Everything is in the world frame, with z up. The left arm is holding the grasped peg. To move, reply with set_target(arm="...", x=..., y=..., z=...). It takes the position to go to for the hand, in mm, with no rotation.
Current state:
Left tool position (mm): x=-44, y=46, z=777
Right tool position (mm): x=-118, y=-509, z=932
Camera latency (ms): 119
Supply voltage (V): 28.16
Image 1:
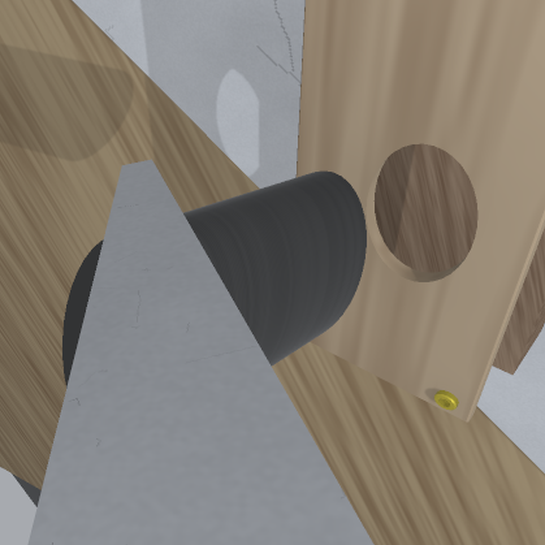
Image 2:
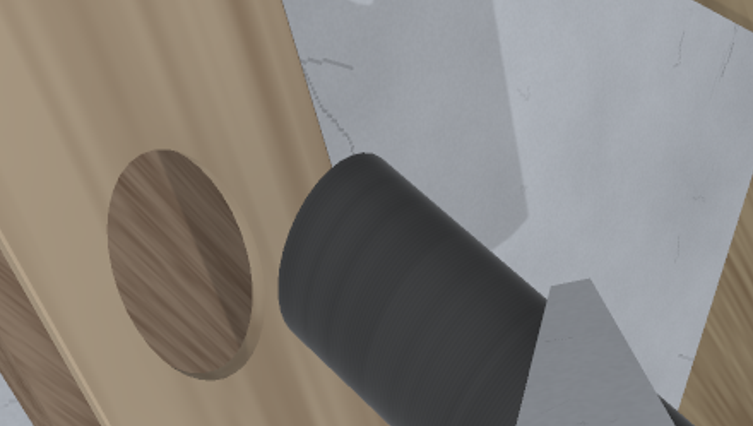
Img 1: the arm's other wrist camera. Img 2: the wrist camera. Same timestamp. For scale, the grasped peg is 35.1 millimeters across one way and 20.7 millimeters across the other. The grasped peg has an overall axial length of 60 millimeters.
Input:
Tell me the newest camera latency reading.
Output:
119 ms

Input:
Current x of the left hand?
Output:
-44

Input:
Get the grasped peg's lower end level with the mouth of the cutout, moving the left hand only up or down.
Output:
set_target(arm="left", x=-44, y=46, z=758)
